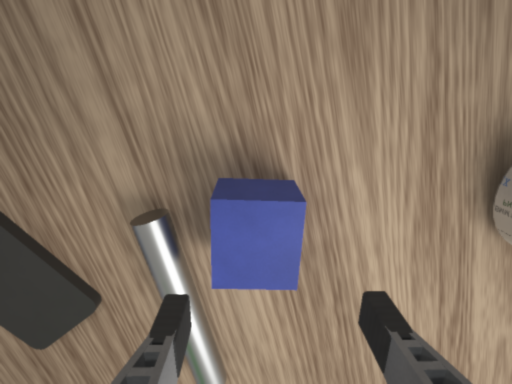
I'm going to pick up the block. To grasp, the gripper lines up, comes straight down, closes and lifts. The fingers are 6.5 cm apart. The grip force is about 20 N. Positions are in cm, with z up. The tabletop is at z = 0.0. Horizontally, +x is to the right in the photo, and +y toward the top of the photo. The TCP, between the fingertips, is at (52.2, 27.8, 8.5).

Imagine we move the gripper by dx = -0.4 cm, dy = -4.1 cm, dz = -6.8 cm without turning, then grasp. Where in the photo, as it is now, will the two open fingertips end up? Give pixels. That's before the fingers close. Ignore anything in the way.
(209, 286) and (307, 284)

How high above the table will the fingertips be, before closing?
1.7 cm

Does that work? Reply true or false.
false

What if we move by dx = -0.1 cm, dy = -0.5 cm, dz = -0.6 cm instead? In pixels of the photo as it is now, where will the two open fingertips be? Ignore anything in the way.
(192, 309) and (350, 306)

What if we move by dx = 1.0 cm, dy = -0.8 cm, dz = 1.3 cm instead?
(213, 355) and (398, 351)
